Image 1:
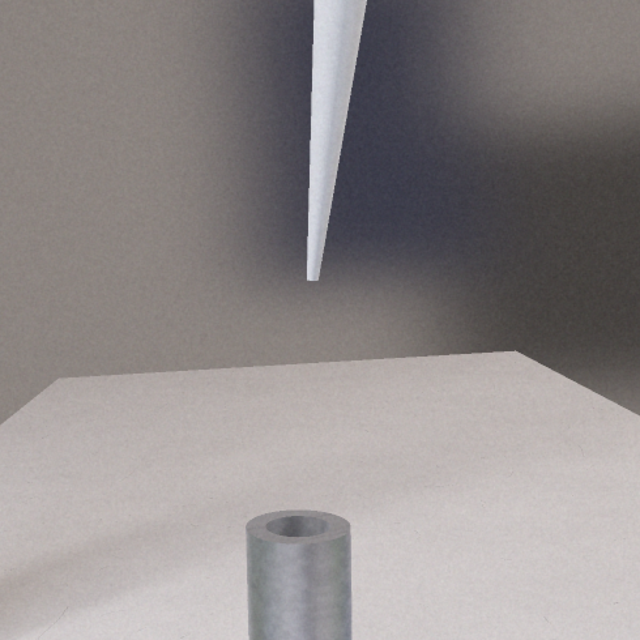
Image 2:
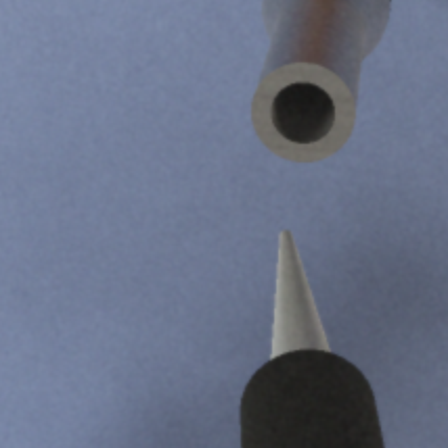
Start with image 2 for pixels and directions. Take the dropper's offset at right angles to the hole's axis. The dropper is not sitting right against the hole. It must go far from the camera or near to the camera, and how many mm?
Near to the camera, by 4 mm.
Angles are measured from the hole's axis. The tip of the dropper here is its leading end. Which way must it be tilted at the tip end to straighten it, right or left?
right
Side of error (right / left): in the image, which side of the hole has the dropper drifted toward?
Right
